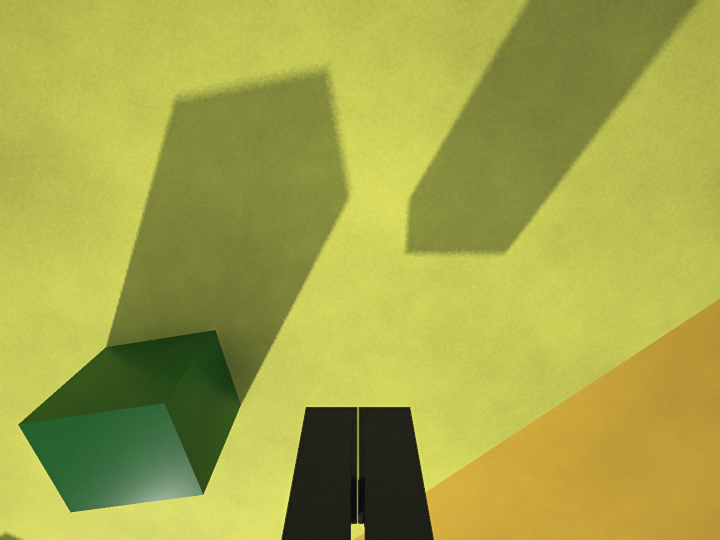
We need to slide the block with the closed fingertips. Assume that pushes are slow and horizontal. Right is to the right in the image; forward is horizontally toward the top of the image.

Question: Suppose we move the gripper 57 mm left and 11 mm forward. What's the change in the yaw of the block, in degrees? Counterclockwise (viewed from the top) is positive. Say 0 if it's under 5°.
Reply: 17

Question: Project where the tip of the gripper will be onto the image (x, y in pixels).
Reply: (148, 394)

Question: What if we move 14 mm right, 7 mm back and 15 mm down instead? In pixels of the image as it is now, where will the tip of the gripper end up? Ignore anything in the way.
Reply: (399, 410)

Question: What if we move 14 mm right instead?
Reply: (406, 427)
